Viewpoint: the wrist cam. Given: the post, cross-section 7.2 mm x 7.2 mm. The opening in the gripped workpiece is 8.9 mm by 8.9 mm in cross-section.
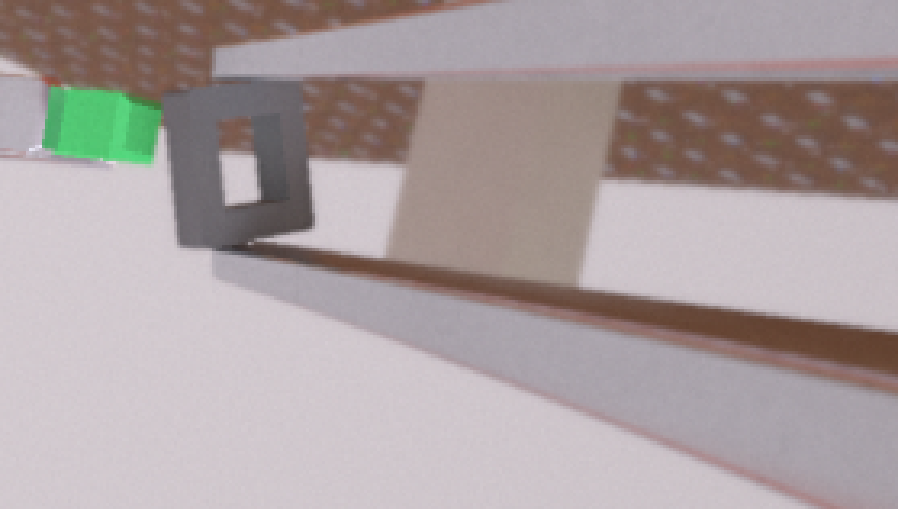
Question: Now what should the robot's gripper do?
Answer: Tilt the gripped workpiece's back end 6° toward the bottom of the picture and 6° to the far side, pivoting on its leading end. Twist it 14° clockwise, as seen from its back end. Move the gripped workpiece 2.5 mm toward the top of the picture. Then slide it straight on.
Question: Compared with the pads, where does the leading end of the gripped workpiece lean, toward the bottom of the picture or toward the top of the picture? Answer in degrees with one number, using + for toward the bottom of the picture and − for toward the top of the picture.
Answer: 4
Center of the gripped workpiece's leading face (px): (224, 162)
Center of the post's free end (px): (143, 130)
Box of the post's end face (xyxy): [123, 102, 162, 156]
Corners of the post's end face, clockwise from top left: (130, 102), (162, 110), (155, 156), (123, 149)
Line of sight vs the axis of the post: 48°
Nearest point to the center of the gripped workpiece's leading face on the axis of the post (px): (227, 137)
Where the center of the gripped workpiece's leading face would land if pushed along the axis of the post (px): (139, 152)
